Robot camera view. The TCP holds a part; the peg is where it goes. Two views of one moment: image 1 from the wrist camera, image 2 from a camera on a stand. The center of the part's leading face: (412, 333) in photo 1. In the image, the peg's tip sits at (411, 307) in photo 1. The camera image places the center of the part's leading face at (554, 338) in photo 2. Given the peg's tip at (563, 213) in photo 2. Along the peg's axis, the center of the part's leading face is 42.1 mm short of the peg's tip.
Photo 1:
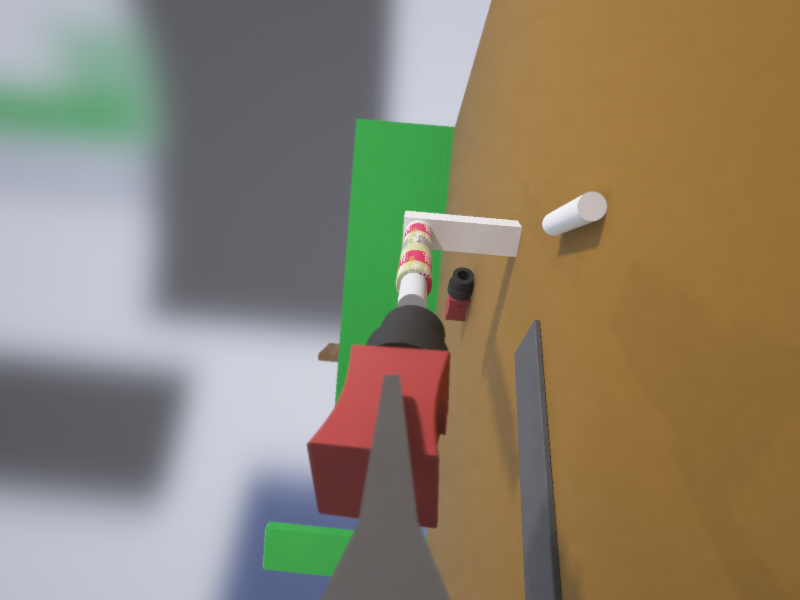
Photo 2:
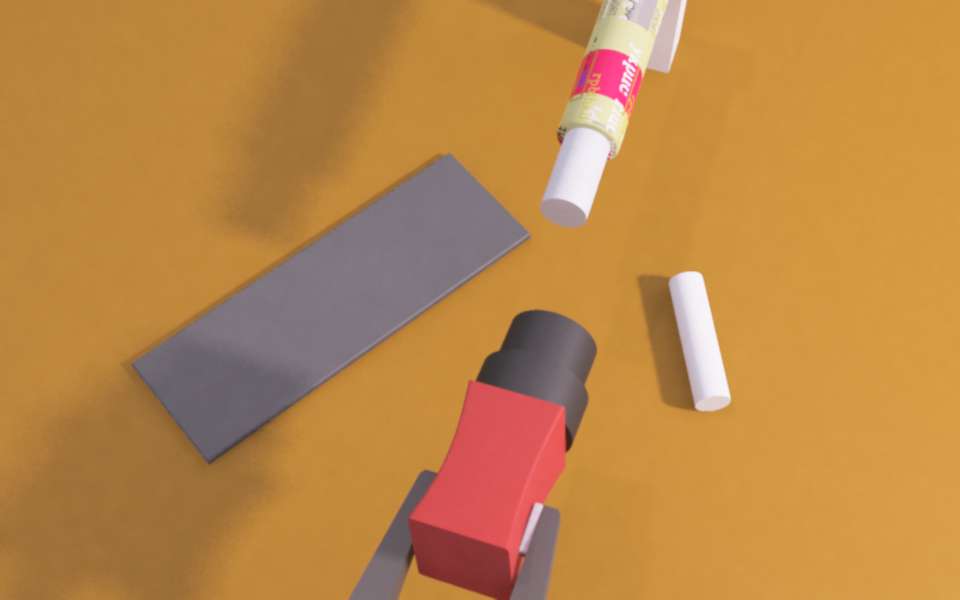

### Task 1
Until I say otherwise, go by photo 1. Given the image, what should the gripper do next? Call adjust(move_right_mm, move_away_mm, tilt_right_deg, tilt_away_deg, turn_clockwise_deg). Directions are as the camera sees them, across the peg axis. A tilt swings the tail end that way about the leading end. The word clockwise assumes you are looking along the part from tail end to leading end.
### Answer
adjust(-1.5, 9.2, 5, -3, 0)
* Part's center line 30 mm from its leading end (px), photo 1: (401, 378)
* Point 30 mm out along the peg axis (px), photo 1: (409, 337)
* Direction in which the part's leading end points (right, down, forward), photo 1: [0.15, -0.48, 0.87]
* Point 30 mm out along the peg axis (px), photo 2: (535, 293)
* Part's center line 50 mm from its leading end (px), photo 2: (495, 480)
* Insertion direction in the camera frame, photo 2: [0.30, -0.83, 0.47]
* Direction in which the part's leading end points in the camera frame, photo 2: [0.35, -0.76, 0.54]
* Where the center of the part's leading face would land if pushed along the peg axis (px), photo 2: (591, 223)
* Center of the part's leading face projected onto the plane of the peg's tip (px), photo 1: (416, 290)

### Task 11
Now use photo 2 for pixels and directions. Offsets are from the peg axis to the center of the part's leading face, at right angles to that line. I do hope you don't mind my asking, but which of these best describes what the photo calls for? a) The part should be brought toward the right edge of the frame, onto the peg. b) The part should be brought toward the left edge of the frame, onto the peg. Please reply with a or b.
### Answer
b

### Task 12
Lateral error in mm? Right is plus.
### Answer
9.3 mm
